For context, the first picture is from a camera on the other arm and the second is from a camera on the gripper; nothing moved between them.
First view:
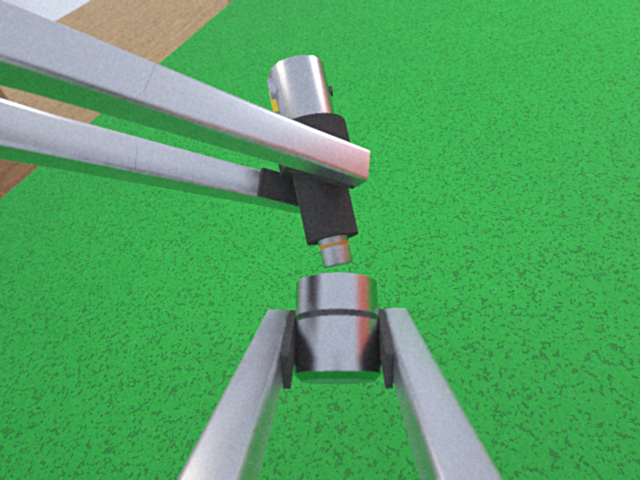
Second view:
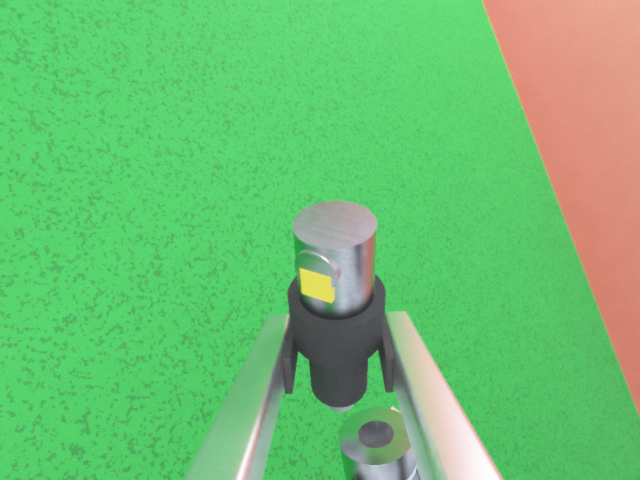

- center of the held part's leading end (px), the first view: (338, 264)
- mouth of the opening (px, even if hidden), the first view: (336, 284)
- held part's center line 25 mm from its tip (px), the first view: (320, 181)
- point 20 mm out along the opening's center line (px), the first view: (335, 214)
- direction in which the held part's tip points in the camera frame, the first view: [0.21, 0.97, -0.14]
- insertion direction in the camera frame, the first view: [0.00, 0.93, -0.37]
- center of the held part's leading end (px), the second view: (339, 398)
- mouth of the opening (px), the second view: (375, 433)
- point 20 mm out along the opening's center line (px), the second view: (367, 374)
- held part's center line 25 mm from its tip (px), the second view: (337, 339)
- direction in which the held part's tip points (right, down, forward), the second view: [0.04, 0.80, 0.60]
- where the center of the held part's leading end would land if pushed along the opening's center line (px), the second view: (343, 423)
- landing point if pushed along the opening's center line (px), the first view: (338, 294)
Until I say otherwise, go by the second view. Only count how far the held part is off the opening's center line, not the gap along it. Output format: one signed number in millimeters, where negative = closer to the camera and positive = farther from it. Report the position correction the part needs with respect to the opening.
-5.8
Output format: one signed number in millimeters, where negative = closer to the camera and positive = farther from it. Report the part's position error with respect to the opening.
5.8
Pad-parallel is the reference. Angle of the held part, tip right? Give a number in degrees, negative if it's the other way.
0
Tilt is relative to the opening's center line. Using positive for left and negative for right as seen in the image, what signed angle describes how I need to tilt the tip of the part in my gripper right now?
-5°
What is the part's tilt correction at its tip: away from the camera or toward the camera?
The tip needs 17° toward the camera.
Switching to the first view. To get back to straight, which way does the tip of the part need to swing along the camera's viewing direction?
Toward the camera
